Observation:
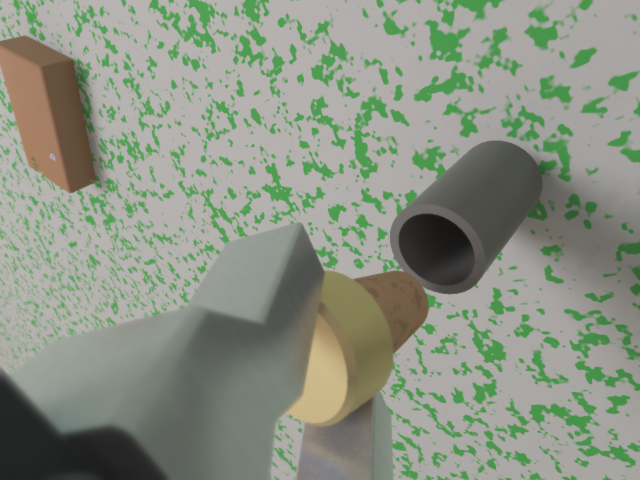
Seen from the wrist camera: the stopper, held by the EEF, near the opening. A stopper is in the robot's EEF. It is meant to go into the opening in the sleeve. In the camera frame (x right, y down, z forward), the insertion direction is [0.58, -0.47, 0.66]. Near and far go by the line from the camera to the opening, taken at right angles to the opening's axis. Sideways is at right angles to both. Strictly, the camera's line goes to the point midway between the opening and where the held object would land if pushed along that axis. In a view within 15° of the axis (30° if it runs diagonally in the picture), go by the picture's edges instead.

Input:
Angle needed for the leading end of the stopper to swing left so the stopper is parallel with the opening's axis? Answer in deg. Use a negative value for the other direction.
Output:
12
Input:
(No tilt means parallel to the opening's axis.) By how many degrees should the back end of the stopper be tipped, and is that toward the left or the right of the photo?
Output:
12°, toward the right.
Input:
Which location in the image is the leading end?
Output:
(400, 300)
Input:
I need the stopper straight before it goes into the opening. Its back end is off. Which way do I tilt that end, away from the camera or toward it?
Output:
Away from the camera.
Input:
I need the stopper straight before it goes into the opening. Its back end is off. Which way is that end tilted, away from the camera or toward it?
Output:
Toward the camera.
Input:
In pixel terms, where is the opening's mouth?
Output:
(434, 250)
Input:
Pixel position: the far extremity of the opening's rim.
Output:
(415, 273)
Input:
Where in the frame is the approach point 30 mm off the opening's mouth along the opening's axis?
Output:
(350, 343)
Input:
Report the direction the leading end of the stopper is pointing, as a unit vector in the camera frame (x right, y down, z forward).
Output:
[0.65, -0.21, 0.73]
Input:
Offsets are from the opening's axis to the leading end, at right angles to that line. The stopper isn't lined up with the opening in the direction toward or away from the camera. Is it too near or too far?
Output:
Too far
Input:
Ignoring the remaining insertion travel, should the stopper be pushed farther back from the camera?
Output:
No.
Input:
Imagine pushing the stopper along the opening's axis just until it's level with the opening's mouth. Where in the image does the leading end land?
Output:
(425, 272)
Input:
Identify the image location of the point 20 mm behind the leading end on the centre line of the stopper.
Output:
(333, 337)
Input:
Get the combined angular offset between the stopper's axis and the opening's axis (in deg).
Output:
16°
